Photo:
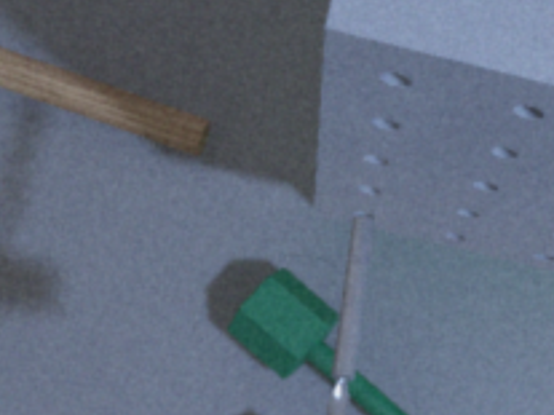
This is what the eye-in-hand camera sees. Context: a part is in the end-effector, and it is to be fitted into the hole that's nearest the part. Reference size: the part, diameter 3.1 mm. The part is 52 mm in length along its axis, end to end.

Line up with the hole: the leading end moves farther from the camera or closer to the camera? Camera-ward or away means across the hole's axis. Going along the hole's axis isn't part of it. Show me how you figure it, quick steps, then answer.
Leading end at (364, 218), hole at (385, 124)
Gap along the axis ≈ 13.1 mm
Pushed straight in, it lands at (383, 131)
Its miss has a component of 7.3 px farther from the camera
Scale that way ≈ 2.32 px/mm
Offset = 7.3 / 2.32 = 3.1 mm
=> closer

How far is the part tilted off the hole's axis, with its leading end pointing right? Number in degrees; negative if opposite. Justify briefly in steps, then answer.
Leading end at (364, 218)
20 mm back along its center line: (345, 354)
If it were straight, that would be at (333, 355)
The difference has a component of 11.3 px right
At about 7.26 px/mm, that's 11.3 / 7.26 = 1.6 mm
Its back end leans asin(1.6 / 20) = 5° that way, so its leading end points left
=> -5
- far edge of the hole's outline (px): (384, 128)
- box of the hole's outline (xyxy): [372, 118, 398, 129]
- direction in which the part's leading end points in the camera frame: [0.11, -0.97, 0.22]
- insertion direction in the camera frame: [0.20, -0.97, 0.13]
